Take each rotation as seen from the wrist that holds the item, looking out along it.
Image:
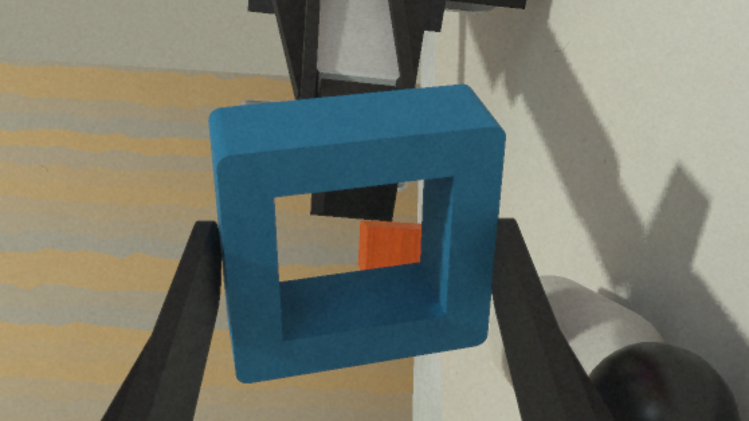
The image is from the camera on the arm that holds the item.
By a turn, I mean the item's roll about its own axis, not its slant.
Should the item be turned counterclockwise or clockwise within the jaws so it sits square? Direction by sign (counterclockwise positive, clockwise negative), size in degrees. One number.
0.2
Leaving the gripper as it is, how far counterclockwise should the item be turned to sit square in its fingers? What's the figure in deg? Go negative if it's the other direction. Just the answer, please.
0.2
